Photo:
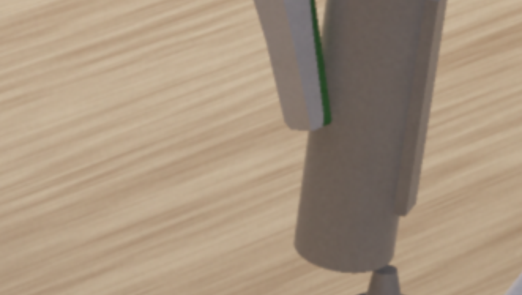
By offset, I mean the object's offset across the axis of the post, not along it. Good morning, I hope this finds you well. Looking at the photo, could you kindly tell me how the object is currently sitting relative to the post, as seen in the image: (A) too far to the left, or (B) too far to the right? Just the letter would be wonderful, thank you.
A

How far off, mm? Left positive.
8 mm

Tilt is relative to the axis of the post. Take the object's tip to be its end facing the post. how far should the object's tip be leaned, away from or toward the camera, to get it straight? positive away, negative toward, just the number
-4°

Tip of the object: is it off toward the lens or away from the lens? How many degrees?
Away from the lens, 4°

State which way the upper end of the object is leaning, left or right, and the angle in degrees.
Right, 4 degrees

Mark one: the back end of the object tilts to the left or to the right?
right

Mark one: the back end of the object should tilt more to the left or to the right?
left

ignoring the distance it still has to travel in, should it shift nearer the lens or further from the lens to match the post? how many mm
nearer the lens, 2 mm

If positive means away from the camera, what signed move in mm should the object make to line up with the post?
-2 mm
